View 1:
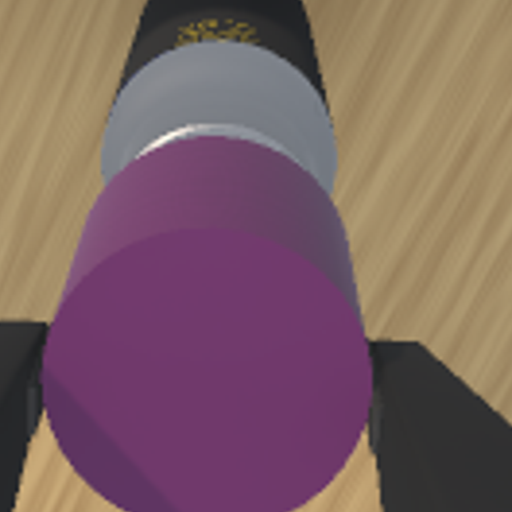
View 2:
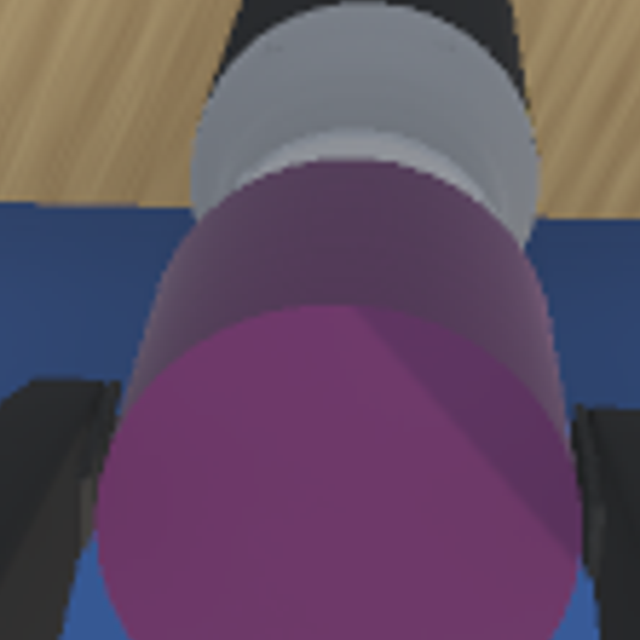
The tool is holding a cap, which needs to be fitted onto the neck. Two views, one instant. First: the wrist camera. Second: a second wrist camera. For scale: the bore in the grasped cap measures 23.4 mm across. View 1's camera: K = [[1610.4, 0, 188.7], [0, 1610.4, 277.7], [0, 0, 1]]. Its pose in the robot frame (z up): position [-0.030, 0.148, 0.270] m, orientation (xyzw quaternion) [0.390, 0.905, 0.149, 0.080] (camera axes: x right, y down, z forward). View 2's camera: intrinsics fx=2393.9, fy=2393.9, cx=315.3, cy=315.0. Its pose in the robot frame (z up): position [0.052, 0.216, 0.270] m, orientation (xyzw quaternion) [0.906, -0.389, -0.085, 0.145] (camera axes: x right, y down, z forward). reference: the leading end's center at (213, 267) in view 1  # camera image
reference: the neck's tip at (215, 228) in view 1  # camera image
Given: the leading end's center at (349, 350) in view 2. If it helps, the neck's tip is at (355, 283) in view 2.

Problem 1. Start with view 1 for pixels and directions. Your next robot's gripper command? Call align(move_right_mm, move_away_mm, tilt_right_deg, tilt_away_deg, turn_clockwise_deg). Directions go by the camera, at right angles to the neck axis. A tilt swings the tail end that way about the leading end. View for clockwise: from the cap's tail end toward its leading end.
align(0.0, 0.2, 0, 0, 0)
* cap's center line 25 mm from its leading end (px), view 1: (207, 364)
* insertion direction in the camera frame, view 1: [0.03, -0.33, 0.94]
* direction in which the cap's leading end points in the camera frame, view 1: [0.04, -0.33, 0.94]
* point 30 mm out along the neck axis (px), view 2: (342, 440)
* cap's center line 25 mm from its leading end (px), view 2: (340, 501)
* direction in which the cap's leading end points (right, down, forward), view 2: [0.04, -0.33, 0.94]
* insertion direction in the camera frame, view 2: [0.04, -0.33, 0.94]
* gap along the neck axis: 14 mm
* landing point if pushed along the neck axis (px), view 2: (355, 286)
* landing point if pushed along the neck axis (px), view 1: (215, 226)
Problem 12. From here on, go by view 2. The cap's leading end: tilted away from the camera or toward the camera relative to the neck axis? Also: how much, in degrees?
0°
